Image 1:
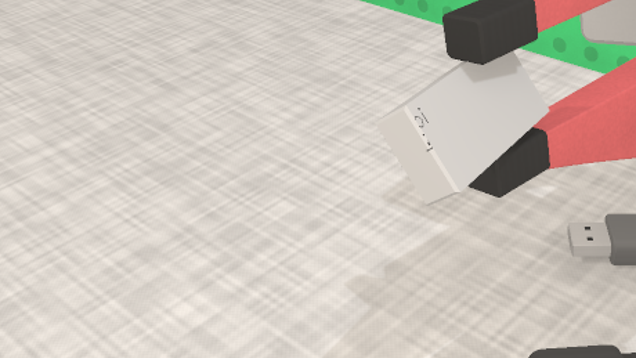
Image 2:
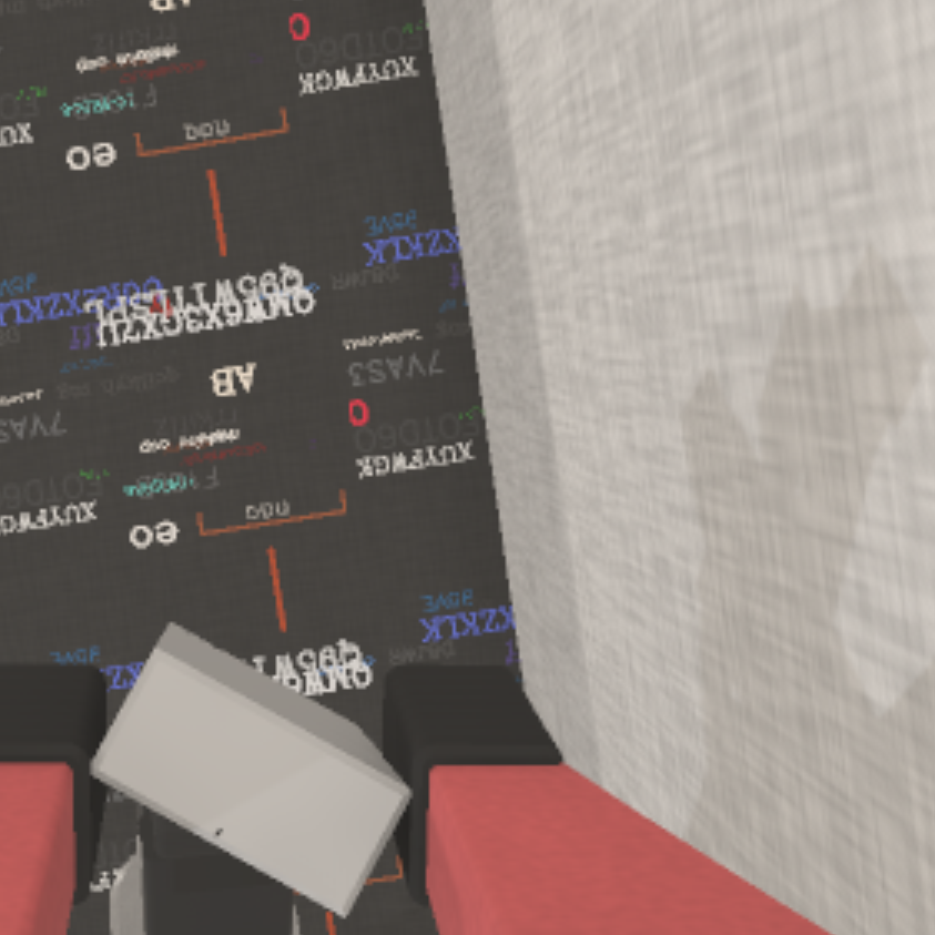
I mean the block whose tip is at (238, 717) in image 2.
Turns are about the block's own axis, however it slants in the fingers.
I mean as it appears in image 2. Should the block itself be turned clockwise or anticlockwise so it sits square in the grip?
anticlockwise
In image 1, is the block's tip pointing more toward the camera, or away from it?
toward
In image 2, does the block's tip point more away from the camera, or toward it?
away
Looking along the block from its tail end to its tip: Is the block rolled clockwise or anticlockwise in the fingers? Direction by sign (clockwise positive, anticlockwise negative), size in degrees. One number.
29.0
